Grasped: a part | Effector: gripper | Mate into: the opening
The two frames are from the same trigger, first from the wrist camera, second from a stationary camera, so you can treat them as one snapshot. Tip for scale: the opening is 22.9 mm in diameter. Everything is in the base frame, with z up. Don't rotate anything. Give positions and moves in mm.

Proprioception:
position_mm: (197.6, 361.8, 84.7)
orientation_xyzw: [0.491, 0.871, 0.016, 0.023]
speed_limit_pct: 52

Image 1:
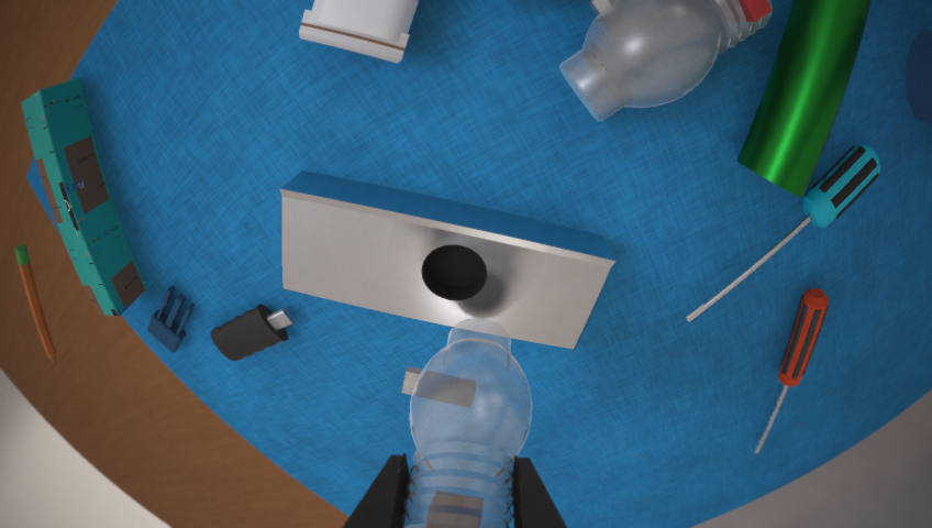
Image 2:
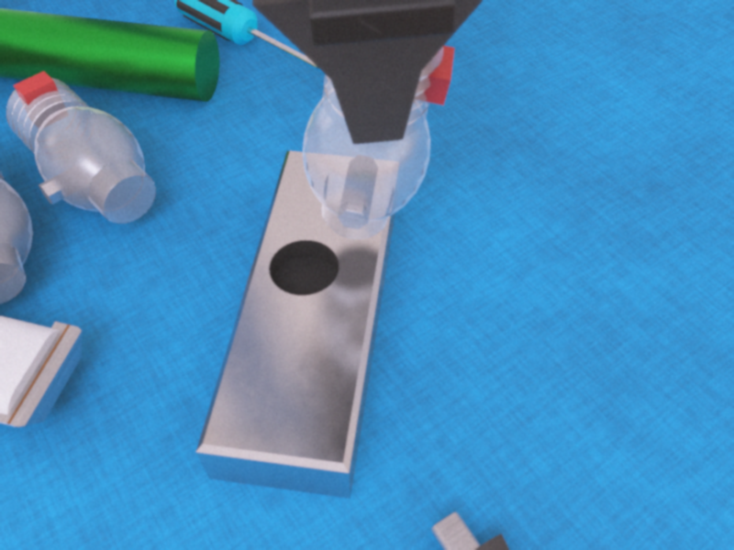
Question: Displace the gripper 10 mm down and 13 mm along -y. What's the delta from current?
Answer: (0.0, -13.0, -10.0)

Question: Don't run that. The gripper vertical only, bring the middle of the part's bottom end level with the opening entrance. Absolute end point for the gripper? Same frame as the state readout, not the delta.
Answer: (197.6, 361.8, 70.7)
